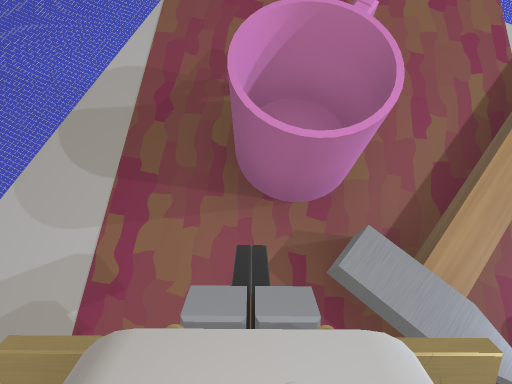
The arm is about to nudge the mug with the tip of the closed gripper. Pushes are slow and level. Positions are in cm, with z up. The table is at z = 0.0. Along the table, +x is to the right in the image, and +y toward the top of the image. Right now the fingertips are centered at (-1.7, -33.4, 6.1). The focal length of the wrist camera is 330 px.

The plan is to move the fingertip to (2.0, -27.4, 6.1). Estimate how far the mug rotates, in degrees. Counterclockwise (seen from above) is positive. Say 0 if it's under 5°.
9

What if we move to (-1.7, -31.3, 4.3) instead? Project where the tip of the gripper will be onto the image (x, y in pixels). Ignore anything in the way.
(251, 230)

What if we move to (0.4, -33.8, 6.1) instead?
(302, 279)
